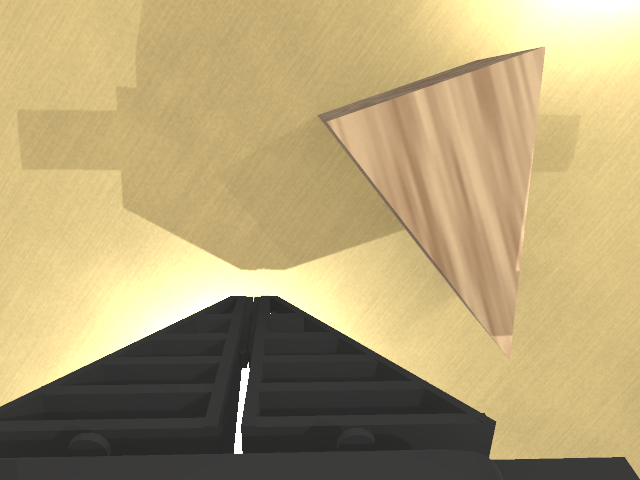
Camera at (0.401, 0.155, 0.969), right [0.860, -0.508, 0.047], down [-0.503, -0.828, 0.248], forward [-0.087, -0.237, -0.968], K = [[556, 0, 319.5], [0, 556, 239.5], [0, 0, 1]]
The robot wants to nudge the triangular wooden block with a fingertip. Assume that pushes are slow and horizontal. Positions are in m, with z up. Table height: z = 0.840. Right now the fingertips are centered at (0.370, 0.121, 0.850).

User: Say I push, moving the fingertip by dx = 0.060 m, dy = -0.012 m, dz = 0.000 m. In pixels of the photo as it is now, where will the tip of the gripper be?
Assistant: (511, 213)

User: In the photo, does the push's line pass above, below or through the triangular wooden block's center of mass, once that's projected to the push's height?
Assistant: Below it

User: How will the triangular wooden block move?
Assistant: It slides, and turns counterclockwise by about 50° (seen from above).

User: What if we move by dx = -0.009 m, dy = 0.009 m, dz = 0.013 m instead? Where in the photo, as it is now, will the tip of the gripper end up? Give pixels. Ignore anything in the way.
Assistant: (189, 311)
